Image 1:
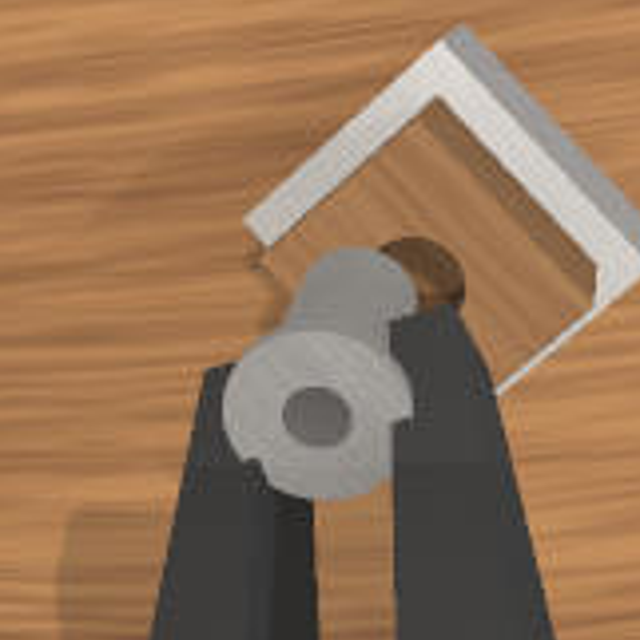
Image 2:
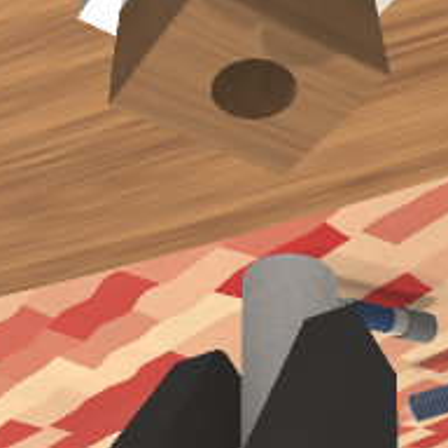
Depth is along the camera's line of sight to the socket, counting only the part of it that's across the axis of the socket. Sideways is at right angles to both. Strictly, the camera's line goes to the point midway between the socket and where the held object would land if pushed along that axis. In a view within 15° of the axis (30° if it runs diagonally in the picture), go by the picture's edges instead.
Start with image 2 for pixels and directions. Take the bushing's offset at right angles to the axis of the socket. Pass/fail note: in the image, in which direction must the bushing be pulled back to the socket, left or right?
Left

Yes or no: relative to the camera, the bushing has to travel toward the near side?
Yes

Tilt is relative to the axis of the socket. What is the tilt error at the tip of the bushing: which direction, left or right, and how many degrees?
Right, 4°

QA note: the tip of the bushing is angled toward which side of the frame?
Right

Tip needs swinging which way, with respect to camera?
Toward the camera.
